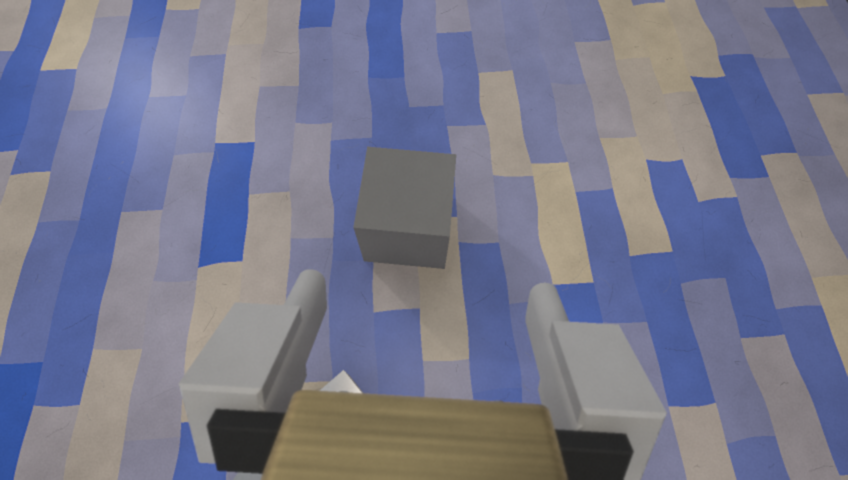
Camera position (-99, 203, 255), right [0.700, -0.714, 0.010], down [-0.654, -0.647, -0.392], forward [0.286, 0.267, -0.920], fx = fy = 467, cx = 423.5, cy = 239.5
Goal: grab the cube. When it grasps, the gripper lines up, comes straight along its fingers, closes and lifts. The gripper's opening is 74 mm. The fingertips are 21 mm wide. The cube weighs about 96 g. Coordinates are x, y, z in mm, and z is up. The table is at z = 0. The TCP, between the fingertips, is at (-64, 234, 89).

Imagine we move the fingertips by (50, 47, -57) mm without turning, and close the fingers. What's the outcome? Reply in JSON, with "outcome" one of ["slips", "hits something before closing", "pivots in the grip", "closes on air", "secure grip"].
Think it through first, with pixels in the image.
Open fingertips: (358, 201) and (495, 209)
Their height above the table: 32 mm
Way in: clear.
The fingers overlap it by 29 mm from their tips.
Width at the pads: 47 mm
Once gripped, the pads press on it head-on.
Weight: about 96 g
Center of mass: (407, 210)
The pads can hold that.
Answer: {"outcome": "secure grip"}

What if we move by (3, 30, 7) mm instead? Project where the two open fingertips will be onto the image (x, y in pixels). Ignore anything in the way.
(278, 228) and (475, 239)

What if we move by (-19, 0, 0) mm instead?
(286, 330) and (493, 342)

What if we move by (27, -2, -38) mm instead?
(389, 279) and (550, 288)
